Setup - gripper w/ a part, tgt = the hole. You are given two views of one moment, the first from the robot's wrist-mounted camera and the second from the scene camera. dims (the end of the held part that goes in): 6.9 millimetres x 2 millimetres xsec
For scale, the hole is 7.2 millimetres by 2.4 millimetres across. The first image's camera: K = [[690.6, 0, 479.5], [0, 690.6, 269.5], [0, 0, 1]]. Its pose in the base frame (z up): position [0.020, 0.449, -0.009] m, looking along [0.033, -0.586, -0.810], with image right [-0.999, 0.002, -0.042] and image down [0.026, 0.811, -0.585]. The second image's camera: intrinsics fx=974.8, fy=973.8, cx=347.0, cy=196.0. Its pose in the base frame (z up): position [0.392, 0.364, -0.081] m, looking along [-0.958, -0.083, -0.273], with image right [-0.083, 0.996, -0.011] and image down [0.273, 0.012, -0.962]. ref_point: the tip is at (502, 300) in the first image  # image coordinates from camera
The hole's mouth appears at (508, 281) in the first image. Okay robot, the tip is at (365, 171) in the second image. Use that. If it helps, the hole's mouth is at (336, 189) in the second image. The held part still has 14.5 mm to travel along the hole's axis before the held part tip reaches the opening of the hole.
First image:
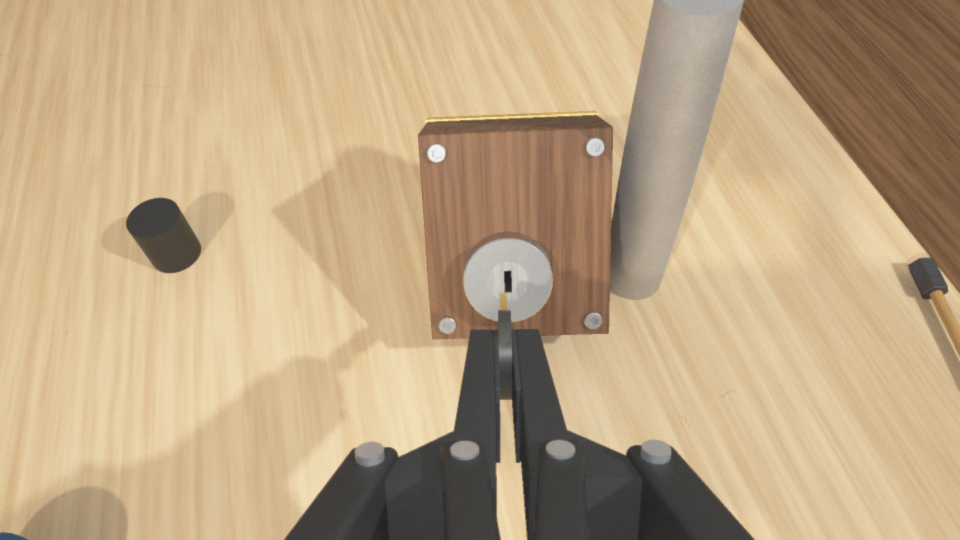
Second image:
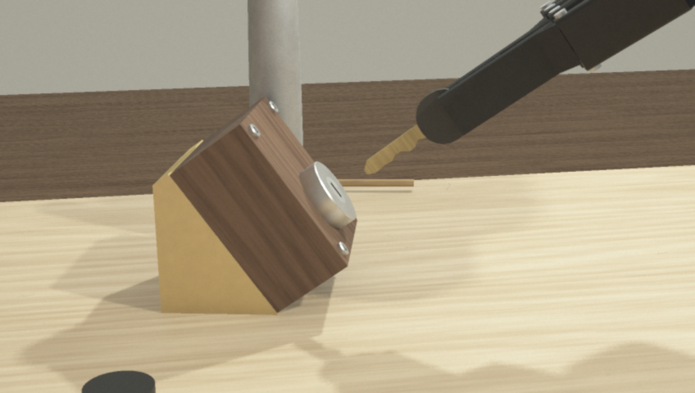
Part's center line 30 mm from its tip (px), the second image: (427, 127)
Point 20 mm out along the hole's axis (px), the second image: (376, 162)
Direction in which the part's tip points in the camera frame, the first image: [0.02, -0.30, 0.95]
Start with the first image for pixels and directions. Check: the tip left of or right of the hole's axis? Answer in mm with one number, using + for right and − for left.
-1.9
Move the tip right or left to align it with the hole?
Right
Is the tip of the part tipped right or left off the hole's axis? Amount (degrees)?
0°
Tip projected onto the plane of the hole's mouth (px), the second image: (336, 192)
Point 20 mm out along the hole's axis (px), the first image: (509, 305)
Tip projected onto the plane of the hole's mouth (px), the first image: (502, 283)
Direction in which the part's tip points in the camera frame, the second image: [-0.79, 0.56, 0.23]
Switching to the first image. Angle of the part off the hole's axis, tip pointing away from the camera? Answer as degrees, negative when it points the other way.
+1
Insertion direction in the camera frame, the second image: [-0.81, 0.55, 0.22]
